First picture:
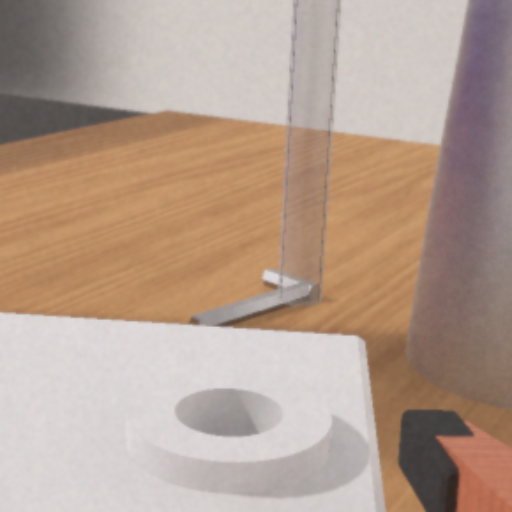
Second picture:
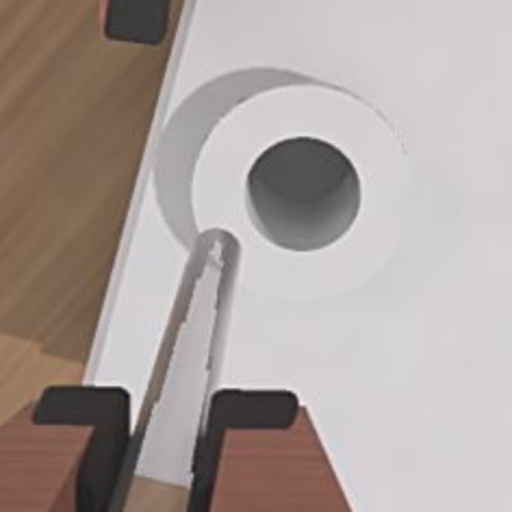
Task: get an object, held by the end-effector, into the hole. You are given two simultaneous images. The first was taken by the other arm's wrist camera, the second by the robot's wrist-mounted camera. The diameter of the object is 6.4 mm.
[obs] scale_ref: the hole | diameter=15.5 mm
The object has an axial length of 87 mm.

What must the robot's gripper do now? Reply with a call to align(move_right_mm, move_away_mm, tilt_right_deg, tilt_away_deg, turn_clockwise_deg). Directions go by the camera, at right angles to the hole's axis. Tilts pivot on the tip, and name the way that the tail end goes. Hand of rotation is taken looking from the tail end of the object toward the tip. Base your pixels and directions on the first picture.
align(-9.4, -6.4, 0, 0, 0)
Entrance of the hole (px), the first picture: [229, 411]
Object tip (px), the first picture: [299, 299]
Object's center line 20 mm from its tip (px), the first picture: [307, 163]
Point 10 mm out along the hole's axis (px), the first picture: [231, 346]
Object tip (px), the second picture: [215, 253]
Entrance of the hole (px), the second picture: [302, 194]
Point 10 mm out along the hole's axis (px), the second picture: [302, 211]
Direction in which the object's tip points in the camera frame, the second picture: [-0.05, -0.15, 0.99]
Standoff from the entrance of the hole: 15 mm
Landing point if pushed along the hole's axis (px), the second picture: [222, 224]
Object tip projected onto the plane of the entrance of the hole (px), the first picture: [294, 396]
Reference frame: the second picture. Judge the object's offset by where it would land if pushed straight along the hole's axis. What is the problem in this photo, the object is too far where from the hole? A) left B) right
A
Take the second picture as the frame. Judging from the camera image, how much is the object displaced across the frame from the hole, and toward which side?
11 mm toward the left
